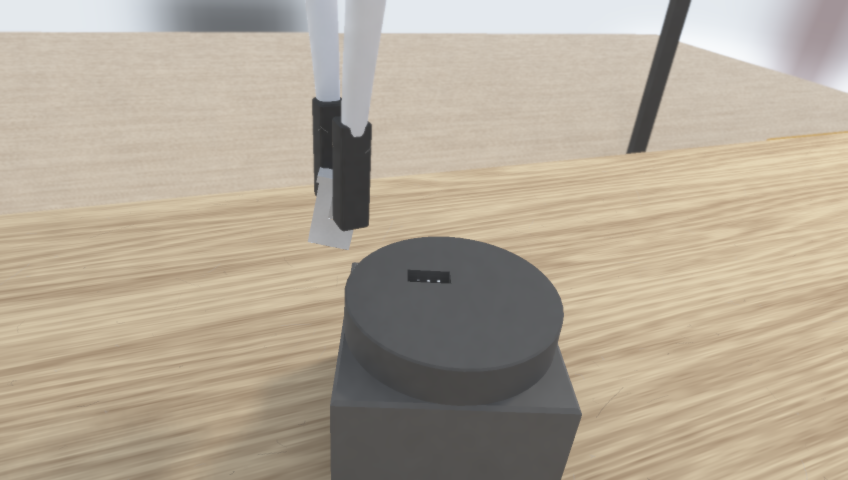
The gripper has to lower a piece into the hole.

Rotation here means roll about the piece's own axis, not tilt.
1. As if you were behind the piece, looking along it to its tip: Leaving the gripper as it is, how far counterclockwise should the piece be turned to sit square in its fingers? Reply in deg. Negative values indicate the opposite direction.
25

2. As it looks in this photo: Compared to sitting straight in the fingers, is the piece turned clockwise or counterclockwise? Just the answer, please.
clockwise
